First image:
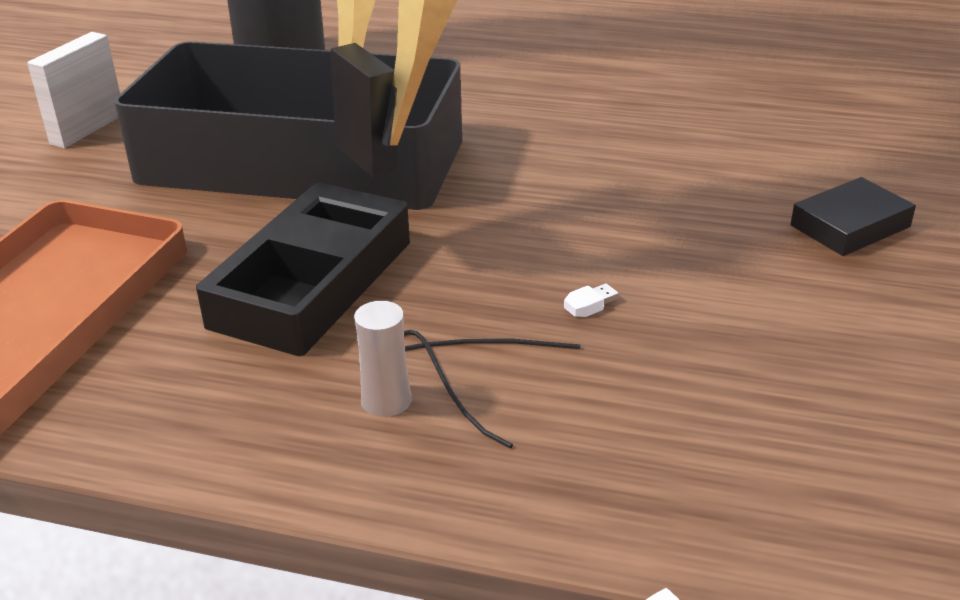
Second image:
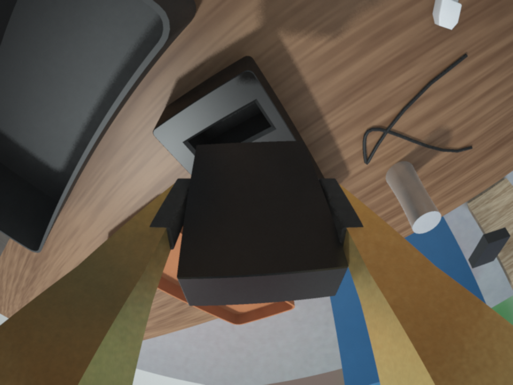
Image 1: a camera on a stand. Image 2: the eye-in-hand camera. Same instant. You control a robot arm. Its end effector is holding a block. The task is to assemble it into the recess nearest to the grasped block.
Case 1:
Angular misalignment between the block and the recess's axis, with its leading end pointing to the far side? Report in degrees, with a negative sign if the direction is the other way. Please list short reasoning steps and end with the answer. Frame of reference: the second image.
If it were straight, the block would be seen about 36° from end-on
It's seen about 34° from end-on
Its back end leans 36 - 34 = 2° to the near side, so its leading end points to the far side
Final answer: 2
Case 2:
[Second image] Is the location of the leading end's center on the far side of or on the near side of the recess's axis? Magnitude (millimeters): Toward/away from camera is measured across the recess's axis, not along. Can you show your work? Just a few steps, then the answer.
The second image: leading end at [250, 158], recess at [228, 135]
The first image: leading end at [366, 158], recess at [344, 212]
Let g be the gap along the axis, d the offset away from the second image's camera, and s the offset to the right in the second image
s ≈ 11.4 mm
In the second image it looks 8.9 mm out along the axis: 0.52 g + 0.85 d - 0.06 s = 8.9
In the first image it looks 30.9 mm out along the axis: 0.86 g - 0.19 d - 0.47 s = 30.9
Solving: g = 39.3 mm, d = -12.8 mm
Final answer: near side, 12.8 mm
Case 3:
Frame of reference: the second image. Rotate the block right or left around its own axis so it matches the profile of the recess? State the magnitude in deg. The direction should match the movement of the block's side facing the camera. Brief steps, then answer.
Across its leading end, its midline runs from [199, 160] to [301, 156]
Matched to the recess, that would run from [209, 180] to [296, 133]
So it's rolled about 31° right
Final answer: left, 31°
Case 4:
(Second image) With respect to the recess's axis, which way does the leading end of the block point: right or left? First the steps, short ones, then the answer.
Leading end at [250, 158]
50 mm back along its center line: [260, 252]
If it were straight, that would be at [253, 255]
The difference has a component of 6.6 px right
At about 3.28 px/mm, that's 6.6 / 3.28 = 2.0 mm
Its back end leans asin(2.0 / 50) = 2° that way, so its leading end points left
Final answer: left
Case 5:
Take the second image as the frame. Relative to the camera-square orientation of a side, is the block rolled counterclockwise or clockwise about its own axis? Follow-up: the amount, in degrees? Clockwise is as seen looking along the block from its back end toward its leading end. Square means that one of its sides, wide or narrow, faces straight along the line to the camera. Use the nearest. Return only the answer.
clockwise, 4°
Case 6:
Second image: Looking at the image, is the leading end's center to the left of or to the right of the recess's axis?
right
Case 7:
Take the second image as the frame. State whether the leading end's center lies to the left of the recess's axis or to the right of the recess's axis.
right
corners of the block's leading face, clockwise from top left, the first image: [335, 146], [359, 139], [397, 170], [372, 178]
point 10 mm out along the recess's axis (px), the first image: [342, 198]
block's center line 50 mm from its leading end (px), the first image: [363, 81]
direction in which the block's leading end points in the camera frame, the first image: [-0.03, 0.80, 0.59]
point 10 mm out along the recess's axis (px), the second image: [227, 144]
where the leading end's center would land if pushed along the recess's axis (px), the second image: [249, 116]
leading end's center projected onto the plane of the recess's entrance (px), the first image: [370, 215]
